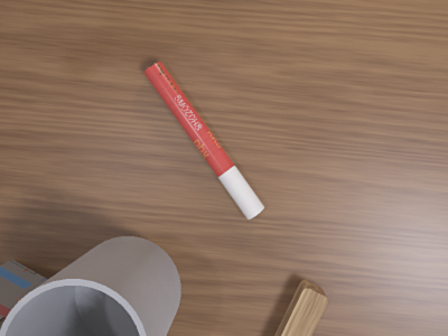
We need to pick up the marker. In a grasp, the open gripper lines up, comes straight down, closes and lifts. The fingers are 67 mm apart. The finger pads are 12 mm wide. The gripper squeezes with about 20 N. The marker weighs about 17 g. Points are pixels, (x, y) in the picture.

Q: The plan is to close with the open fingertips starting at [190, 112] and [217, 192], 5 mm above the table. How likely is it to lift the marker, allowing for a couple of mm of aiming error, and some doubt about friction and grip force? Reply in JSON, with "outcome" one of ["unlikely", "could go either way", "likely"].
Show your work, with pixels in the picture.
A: Way in: a finger hits the marker at [183, 112].
Answer: {"outcome": "unlikely"}
